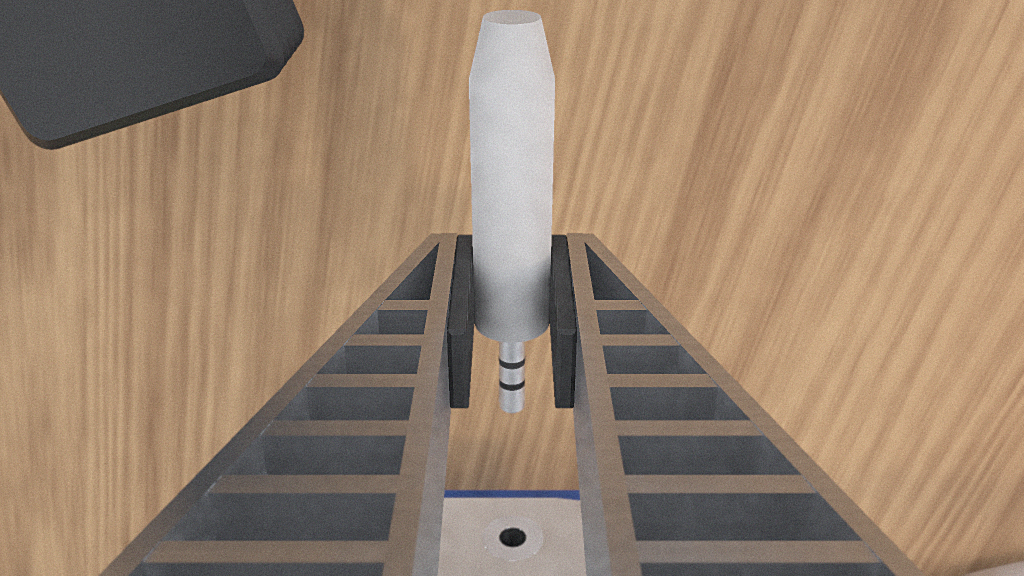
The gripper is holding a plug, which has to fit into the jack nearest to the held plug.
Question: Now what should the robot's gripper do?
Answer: It's lined up and straight, so push it straight in.

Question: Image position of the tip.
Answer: x=512, y=407

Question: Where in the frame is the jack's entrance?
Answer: x=512, y=537

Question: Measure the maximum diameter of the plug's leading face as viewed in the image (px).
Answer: 18

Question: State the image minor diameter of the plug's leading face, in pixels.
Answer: 11

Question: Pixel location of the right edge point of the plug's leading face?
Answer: x=520, y=407

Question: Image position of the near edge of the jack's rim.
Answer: x=512, y=547

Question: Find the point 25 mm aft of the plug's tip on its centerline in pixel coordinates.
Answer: x=512, y=246

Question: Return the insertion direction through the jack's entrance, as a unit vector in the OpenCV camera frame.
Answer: [0.00, 0.87, 0.50]

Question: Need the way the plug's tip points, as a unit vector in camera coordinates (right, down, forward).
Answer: [0.00, 0.86, 0.50]

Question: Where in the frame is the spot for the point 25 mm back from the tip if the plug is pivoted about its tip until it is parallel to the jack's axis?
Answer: x=511, y=246

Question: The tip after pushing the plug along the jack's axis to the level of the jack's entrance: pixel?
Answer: x=512, y=536
